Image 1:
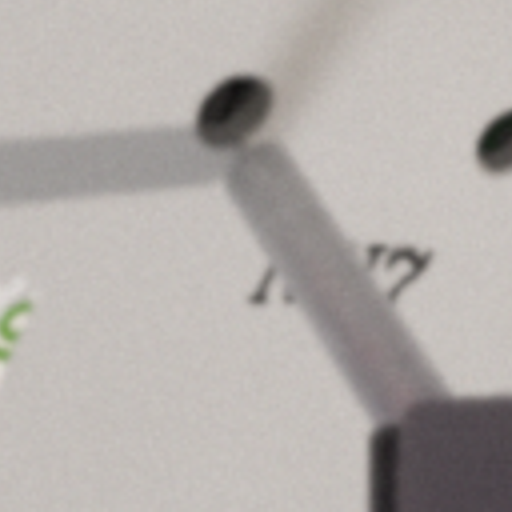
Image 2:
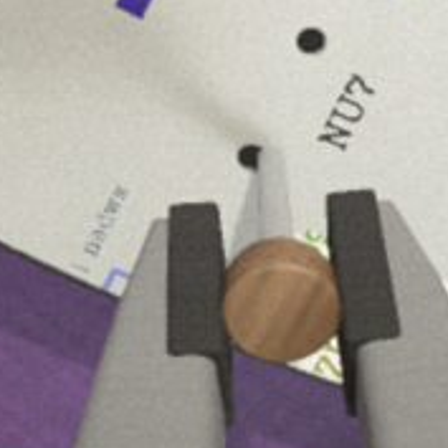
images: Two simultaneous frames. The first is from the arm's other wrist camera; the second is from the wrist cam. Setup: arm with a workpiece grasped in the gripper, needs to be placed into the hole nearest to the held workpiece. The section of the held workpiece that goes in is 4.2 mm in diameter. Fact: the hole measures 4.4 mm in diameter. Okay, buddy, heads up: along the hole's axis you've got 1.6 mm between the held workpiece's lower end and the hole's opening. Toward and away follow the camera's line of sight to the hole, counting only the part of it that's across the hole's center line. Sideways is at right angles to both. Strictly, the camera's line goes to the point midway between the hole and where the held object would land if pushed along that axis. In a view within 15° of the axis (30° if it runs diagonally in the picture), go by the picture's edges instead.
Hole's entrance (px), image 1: (234, 110)
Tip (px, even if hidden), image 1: (255, 169)
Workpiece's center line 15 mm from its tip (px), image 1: (371, 345)
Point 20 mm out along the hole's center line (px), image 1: (388, 349)
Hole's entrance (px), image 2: (250, 158)
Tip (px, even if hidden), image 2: (271, 158)
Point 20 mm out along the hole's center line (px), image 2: (252, 207)
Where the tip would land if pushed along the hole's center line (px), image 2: (271, 154)
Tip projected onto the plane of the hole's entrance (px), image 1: (244, 151)
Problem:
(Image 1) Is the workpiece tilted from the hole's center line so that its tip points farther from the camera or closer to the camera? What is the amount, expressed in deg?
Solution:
0 degrees
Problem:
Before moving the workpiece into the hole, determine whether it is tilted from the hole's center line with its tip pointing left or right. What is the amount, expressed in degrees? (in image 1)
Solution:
Left, 1 degree
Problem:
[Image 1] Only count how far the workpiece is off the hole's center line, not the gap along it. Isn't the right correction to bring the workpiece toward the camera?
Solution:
Yes
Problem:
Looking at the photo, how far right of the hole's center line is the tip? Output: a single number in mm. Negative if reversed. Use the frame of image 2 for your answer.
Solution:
3.1
